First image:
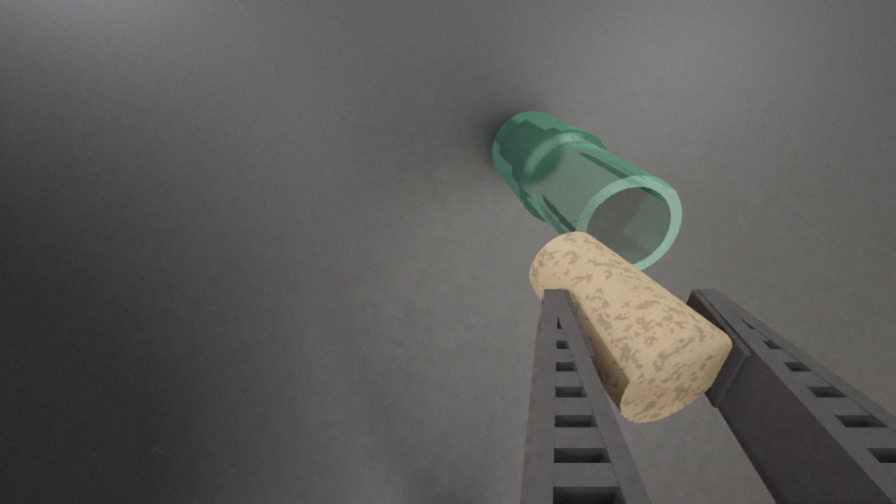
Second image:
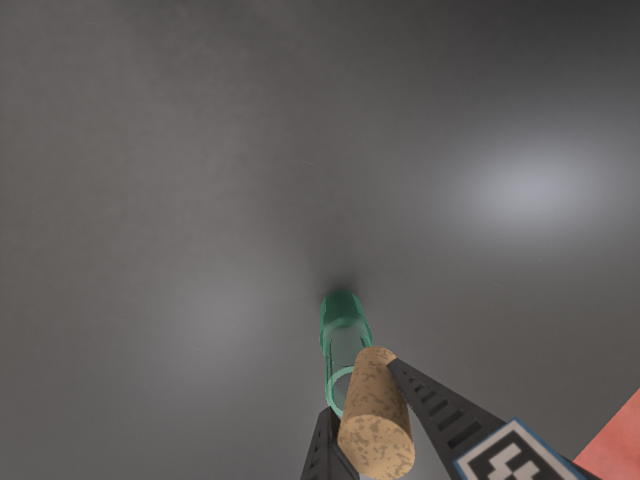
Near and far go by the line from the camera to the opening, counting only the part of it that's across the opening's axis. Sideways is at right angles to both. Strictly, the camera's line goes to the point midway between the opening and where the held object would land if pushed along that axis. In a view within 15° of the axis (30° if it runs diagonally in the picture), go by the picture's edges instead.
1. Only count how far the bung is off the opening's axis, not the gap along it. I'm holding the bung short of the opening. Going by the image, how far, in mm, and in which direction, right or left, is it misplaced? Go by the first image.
19.8 mm, left
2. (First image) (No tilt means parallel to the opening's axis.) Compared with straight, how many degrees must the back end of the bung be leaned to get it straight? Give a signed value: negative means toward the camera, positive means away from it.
-13°
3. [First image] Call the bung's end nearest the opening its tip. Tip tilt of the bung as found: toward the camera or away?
As found, the tip is tilted 13° toward the camera.
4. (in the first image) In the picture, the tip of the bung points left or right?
left
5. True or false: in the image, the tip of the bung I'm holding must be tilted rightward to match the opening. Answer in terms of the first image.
True
